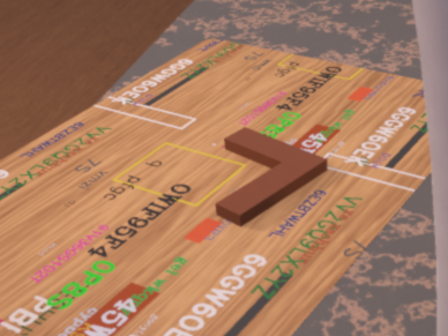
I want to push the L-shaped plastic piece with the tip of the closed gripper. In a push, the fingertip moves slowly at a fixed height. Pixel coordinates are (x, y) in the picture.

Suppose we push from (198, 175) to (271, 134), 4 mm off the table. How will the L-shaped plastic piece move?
It slides, and turns clockwise by about 35° (seen from above).
